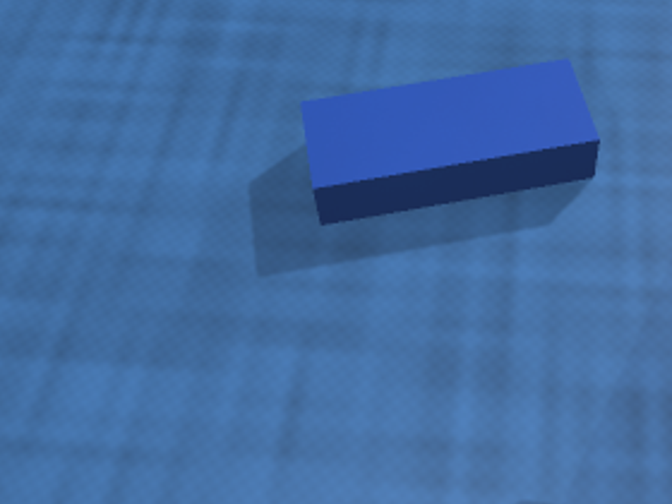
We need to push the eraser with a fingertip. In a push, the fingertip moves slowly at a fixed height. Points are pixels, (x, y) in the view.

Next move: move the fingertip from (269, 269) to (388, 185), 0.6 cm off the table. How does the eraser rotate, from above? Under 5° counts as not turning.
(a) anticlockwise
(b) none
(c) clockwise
c
